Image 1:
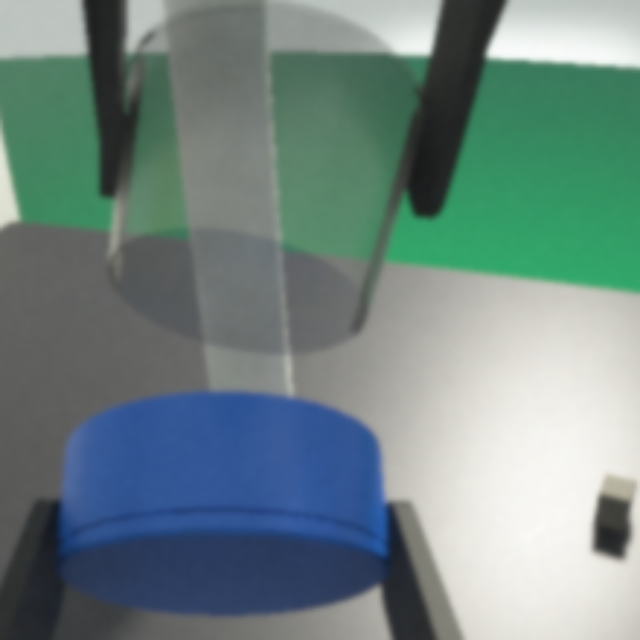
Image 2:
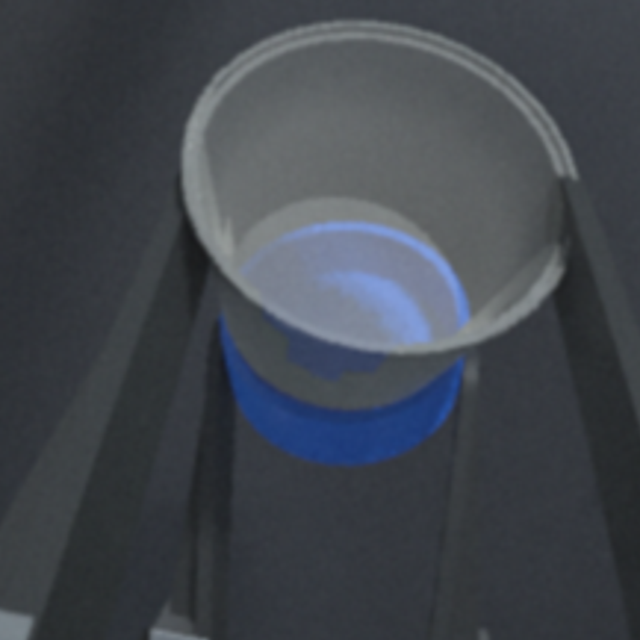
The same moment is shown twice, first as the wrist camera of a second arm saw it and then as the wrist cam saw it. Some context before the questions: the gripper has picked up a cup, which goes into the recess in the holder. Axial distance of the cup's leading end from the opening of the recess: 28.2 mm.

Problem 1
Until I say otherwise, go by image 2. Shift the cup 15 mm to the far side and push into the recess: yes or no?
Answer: No. Tilt the cup's tail end 9° left and 8° to the far side, pivoting on its leading end. Then make that move, and slide it straight in.
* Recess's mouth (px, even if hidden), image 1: (223, 462)
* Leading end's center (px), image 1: (236, 298)
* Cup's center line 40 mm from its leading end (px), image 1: (269, 136)
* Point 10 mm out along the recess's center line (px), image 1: (224, 415)
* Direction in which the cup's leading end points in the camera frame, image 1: [-0.20, 0.88, -0.44]
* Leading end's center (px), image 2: (343, 296)
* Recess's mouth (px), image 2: (344, 314)
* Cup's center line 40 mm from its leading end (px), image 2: (379, 192)
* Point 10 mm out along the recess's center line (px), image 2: (343, 291)
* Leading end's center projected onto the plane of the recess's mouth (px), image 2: (345, 365)
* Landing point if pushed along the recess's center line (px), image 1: (236, 431)
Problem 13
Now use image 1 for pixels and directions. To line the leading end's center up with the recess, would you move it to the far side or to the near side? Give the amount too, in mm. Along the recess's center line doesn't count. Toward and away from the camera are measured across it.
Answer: Far side, 14 mm
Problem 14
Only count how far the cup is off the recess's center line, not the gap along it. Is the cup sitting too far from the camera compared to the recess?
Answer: No
